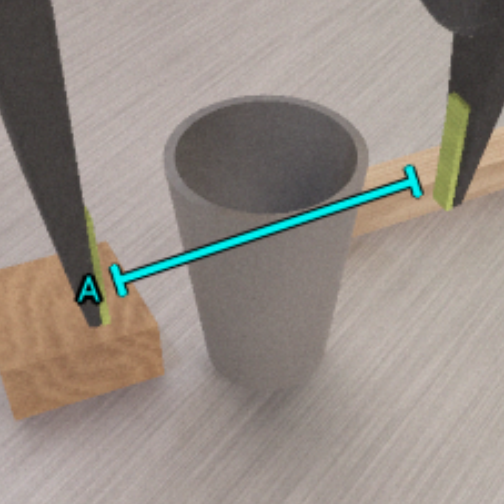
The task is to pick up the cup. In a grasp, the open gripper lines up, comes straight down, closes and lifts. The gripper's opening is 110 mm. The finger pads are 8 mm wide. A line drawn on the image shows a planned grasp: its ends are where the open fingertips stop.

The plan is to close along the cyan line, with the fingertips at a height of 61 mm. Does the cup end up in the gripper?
Yes
